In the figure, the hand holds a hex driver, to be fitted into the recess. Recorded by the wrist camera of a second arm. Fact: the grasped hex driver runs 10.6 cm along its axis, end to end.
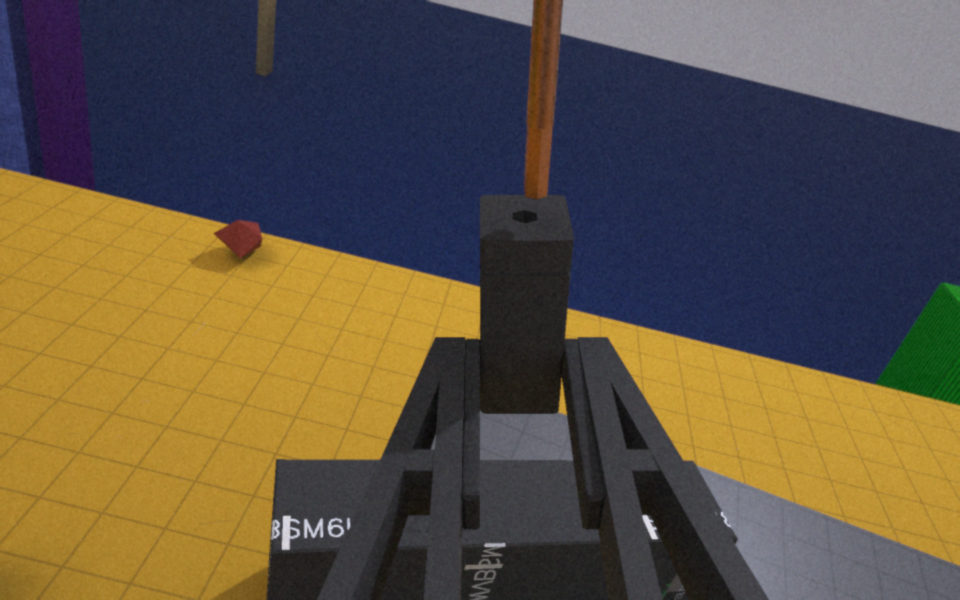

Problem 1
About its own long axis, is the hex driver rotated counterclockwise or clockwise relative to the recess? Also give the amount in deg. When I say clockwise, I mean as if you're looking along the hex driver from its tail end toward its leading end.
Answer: 5° counterclockwise

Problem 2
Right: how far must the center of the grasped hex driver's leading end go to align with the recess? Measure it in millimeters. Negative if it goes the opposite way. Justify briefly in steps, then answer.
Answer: Leading end at (535, 194), recess at (524, 216)
Gap along the axis ≈ 3.6 mm
Pushed straight in, it lands at (534, 218)
Its miss has a component of 9.2 px right
Scale that way ≈ 7.41 px/mm
Offset = 9.2 / 7.41 = 1.2 mm
Final answer: -1.2

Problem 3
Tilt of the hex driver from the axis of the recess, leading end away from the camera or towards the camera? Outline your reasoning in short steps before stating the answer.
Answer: If it were straight, the hex driver would be seen about 63° from end-on
It's seen about 60° from end-on
Its tail end leans 63 - 60 = 3° towards the camera, so its leading end points away from the camera
Final answer: away

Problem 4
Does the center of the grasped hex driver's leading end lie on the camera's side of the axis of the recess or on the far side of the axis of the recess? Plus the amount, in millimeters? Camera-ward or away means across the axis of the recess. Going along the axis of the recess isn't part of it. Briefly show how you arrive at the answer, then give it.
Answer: Leading end at (535, 194), recess at (524, 216)
Gap along the axis ≈ 3.6 mm
Pushed straight in, it lands at (534, 218)
Its miss has a component of 1.7 px towards the camera
Scale that way ≈ 3.56 px/mm
Offset = 1.7 / 3.56 = 0.5 mm
Final answer: 0.5 mm to the camera's side

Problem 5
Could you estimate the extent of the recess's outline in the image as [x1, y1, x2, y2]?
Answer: [512, 210, 537, 223]

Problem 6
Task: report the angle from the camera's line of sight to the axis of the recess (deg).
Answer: 62

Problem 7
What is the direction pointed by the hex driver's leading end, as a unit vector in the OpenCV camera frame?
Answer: [-0.01, 0.78, 0.63]

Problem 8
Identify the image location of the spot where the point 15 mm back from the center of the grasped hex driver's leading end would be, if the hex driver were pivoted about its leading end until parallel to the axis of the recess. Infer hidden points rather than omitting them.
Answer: (540, 81)

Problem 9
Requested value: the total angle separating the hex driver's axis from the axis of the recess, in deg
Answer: 4
